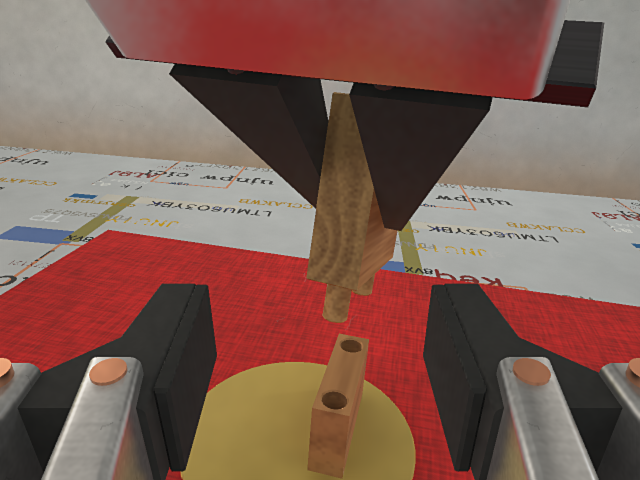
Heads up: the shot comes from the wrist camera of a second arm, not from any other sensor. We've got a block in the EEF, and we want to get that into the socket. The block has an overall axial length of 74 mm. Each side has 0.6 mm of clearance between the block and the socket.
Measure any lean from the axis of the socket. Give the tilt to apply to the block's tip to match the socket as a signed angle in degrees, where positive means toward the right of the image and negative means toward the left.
+3°
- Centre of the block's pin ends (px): [349, 304]
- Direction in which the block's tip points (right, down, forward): [-0.14, 0.97, 0.20]
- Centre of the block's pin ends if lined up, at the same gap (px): [350, 301]
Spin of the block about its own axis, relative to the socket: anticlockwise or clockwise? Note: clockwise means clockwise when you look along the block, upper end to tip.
Clockwise
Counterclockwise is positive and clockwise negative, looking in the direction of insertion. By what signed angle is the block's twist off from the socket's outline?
-7°
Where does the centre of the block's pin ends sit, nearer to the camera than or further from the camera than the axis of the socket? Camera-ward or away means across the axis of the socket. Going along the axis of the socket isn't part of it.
Nearer
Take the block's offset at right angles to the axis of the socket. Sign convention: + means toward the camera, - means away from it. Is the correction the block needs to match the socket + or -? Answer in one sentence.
The correction is -.
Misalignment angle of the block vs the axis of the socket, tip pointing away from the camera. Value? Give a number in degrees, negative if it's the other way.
-12
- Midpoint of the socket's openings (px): [343, 369]
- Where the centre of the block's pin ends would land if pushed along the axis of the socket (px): [342, 374]
